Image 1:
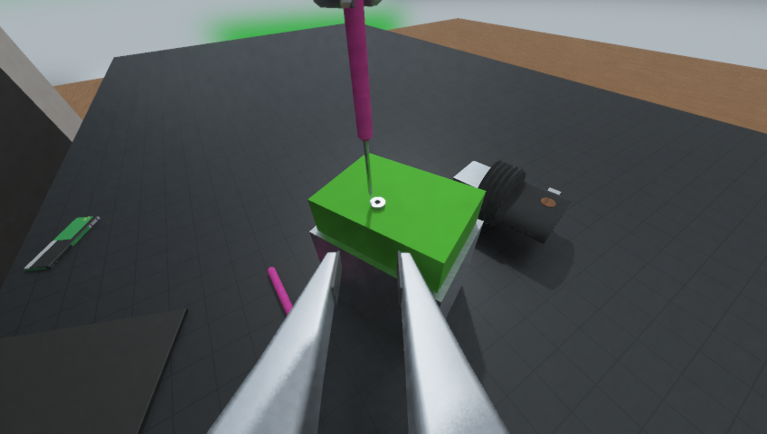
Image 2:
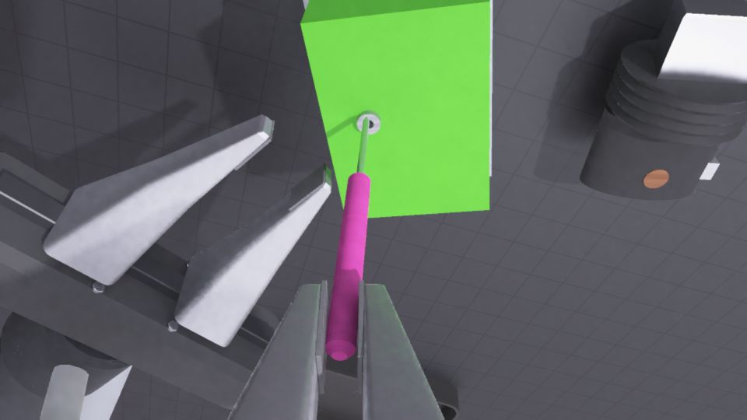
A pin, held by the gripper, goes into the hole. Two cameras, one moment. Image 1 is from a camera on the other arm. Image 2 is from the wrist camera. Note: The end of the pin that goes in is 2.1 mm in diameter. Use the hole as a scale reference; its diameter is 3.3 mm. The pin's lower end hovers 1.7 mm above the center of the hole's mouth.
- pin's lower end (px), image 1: (370, 196)
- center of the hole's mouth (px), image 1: (377, 202)
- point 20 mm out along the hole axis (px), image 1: (375, 168)
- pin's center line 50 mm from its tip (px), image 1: (361, 93)
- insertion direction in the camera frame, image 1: [0.03, 0.71, 0.71]
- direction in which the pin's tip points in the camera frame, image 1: [0.03, 0.71, 0.71]
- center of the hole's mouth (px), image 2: (368, 124)
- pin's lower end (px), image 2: (366, 116)
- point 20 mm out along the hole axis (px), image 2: (364, 161)
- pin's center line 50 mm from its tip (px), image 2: (354, 223)
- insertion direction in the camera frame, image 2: [0.05, -0.66, 0.75]
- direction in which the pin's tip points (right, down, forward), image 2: [0.05, -0.66, 0.75]
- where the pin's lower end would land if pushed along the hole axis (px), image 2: (366, 113)
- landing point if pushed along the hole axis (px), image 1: (371, 199)
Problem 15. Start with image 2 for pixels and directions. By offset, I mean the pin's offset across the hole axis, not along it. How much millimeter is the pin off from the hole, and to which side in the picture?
0.9 mm to the left
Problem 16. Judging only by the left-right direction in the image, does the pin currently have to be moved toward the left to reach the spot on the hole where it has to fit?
No
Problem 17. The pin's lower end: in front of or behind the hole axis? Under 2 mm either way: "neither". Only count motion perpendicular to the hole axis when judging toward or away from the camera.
in front
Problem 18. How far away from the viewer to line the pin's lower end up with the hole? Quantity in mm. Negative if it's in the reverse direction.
3.9
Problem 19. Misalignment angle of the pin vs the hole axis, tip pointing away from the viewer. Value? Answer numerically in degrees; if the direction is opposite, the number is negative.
0
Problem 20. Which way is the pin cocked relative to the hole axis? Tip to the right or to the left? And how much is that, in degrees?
0 degrees
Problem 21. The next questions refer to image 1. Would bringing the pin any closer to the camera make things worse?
No
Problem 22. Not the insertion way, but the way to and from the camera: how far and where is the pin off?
2.5 mm too far from the camera
